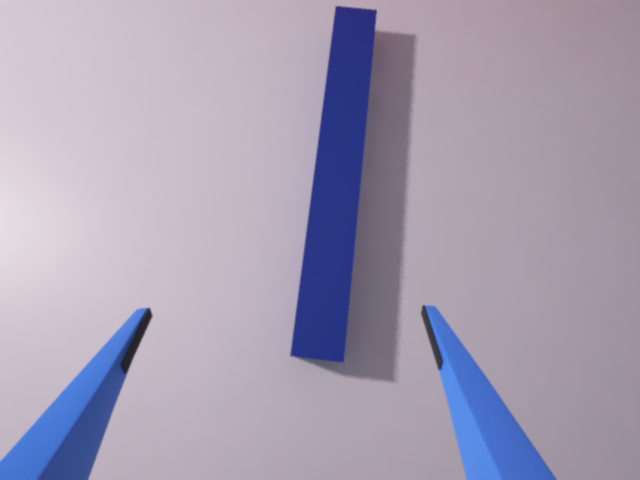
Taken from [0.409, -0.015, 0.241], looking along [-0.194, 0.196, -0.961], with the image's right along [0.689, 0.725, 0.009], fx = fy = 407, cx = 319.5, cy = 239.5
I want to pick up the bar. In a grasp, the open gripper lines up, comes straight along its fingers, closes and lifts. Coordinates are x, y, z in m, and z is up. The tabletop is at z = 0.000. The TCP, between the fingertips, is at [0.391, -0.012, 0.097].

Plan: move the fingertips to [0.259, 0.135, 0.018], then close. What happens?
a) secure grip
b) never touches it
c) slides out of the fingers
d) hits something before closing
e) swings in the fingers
a

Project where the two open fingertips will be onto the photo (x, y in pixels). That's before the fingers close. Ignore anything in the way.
[254, 26] and [395, 26]

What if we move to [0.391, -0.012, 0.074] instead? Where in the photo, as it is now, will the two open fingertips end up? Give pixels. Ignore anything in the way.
[174, 317] and [407, 315]

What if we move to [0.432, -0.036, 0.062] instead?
[198, 438] and [432, 435]

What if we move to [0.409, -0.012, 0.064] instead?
[208, 351] and [433, 349]

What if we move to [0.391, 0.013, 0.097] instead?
[205, 264] and [466, 262]

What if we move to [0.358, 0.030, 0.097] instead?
[186, 173] and [431, 171]

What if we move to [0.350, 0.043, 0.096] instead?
[201, 140] and [438, 139]

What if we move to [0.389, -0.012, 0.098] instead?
[147, 307] and [417, 304]

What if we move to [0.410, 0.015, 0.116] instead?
[234, 289] and [539, 287]
